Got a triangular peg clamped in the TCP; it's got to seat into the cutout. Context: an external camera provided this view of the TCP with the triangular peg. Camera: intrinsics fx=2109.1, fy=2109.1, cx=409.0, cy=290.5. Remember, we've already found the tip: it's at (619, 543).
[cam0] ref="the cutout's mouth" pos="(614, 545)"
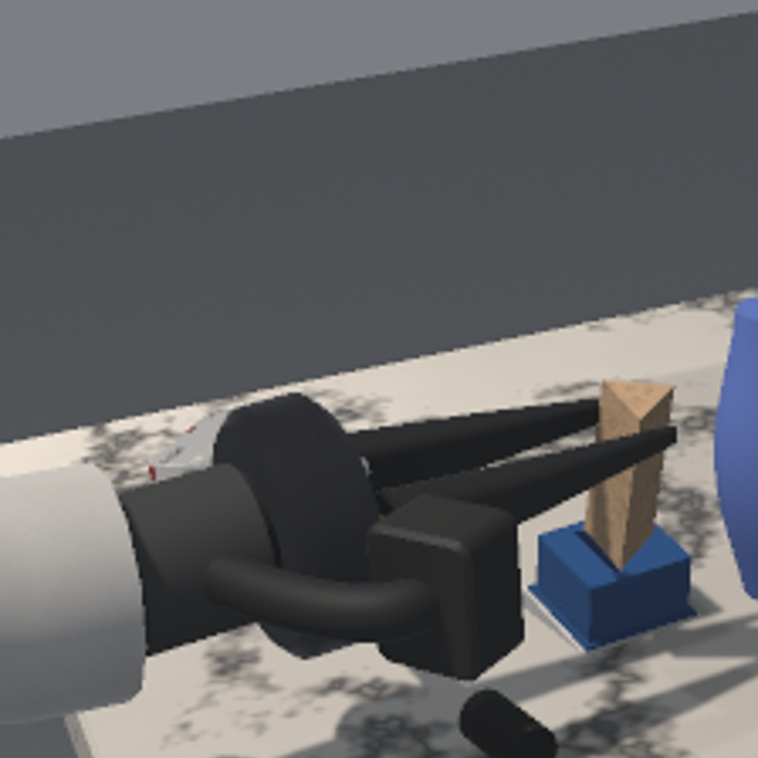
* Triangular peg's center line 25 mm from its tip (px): (627, 477)
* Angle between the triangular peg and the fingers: 91.6°
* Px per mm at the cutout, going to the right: 3.3
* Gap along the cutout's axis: 15.4 mm
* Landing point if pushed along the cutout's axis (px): (617, 586)
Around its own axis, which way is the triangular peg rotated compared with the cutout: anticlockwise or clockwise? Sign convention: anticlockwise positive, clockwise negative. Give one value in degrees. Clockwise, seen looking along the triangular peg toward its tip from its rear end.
0.0
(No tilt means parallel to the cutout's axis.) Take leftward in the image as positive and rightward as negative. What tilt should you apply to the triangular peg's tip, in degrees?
-4.1°
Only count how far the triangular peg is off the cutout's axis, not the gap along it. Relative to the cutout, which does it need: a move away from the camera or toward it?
away
